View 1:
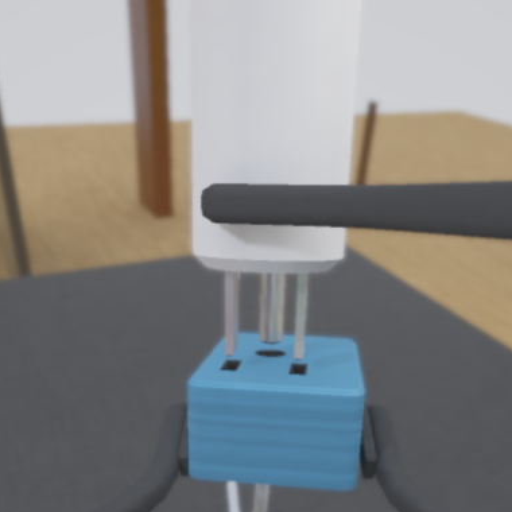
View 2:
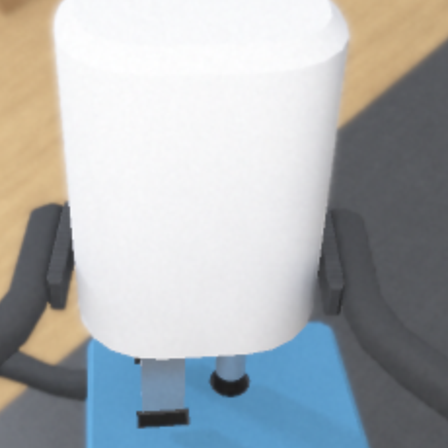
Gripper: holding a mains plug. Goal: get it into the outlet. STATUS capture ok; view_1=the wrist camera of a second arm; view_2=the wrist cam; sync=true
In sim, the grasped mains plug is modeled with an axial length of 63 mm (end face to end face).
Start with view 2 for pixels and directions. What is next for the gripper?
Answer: It's lined up and straight, so slide it straight in.
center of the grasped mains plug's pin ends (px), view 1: x=267, y=348
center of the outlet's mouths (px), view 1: x=267, y=360
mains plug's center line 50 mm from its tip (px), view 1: x=277, y=56
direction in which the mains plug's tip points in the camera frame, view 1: [-0.02, 0.95, 0.32]
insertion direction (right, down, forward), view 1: [-0.03, 0.95, 0.33]
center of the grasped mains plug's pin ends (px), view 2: x=193, y=373
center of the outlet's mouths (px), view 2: x=193, y=383
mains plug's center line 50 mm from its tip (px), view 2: x=199, y=97
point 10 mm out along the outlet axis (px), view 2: x=193, y=339
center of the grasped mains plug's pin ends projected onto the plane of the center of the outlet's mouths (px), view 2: x=193, y=383
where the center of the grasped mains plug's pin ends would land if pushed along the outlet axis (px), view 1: x=267, y=360
